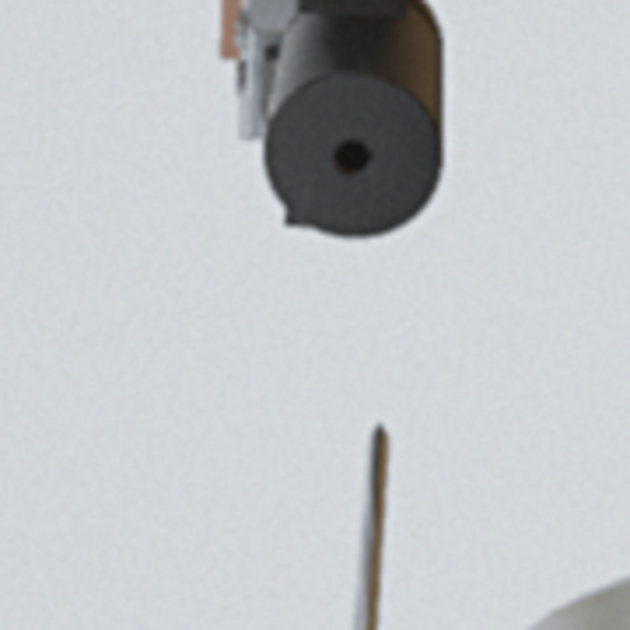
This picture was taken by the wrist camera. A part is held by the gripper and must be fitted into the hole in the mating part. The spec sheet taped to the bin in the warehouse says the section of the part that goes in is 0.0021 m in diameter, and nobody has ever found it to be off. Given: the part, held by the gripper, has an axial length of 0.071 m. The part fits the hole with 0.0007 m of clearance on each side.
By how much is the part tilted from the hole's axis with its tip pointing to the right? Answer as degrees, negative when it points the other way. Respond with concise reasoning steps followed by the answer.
Tip at (380, 423)
20 mm back along its center line: (371, 543)
If it were straight, that would be at (373, 544)
The difference has a component of 2.4 px to the left
At about 12.1 px/mm, that's 2.4 / 12.1 = 0.2 mm
Its back end leans asin(0.2 / 20) = 1° that way, so its tip points to the right
=> +1
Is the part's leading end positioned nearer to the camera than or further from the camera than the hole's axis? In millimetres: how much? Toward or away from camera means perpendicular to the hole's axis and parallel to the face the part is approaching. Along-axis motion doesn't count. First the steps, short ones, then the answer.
Tip at (380, 423), hole at (353, 158)
Gap along the axis ≈ 30.5 mm
Pushed straight in, it lands at (388, 275)
Its miss has a component of 113.9 px further from the camera
Scale that way ≈ 8.94 px/mm
Offset = 113.9 / 8.94 = 12.7 mm
=> 12.7 mm further
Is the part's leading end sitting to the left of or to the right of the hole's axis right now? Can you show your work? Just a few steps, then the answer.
Tip at (380, 423), hole at (353, 158)
Gap along the axis ≈ 30.5 mm
Pushed straight in, it lands at (388, 275)
Its miss has a component of 43.5 px to the right
Scale that way ≈ 9.81 px/mm
Offset = 43.5 / 9.81 = 4.4 mm
=> Right
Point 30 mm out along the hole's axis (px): (340, 291)
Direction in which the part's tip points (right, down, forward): [0.00, -0.49, 0.87]
